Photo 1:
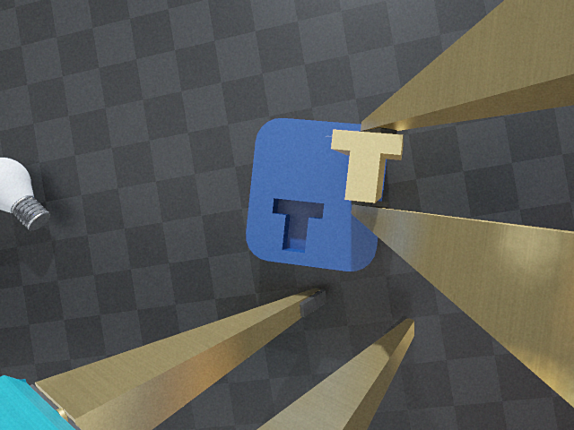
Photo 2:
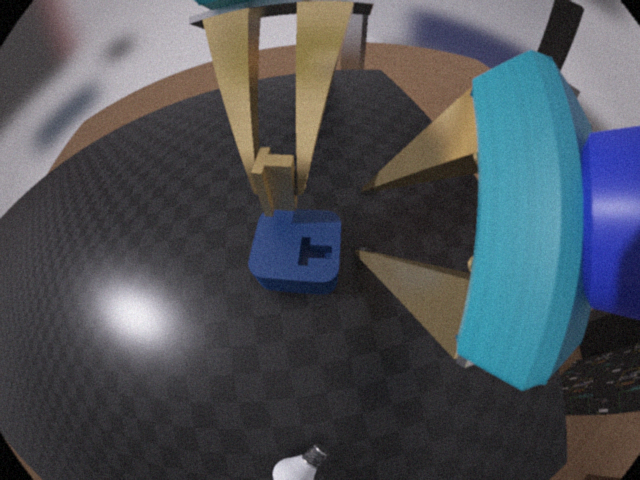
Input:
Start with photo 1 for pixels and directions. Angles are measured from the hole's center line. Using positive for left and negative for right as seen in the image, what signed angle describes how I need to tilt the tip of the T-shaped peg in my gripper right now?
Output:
3°
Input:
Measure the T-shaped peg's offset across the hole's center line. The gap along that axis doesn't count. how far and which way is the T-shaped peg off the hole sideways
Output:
34.3 mm right
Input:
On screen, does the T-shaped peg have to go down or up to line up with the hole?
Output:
Down
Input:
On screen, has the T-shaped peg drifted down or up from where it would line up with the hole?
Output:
Up
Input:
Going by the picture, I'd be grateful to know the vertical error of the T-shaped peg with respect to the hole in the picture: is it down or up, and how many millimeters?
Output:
Up, 24.5 mm
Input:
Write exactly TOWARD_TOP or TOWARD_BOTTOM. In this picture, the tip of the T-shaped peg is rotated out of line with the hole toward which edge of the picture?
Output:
TOWARD_TOP
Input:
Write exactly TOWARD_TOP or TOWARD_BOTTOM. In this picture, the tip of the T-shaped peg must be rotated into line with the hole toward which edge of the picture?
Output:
TOWARD_BOTTOM
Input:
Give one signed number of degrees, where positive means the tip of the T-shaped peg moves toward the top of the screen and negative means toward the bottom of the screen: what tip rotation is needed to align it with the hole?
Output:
-3
